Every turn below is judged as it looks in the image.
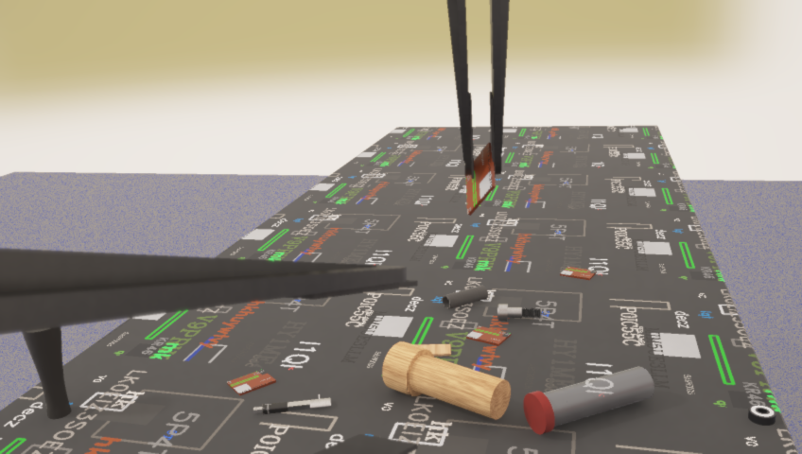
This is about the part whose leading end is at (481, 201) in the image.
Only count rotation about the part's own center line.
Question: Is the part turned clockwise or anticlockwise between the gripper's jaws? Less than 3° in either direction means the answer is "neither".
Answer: Clockwise
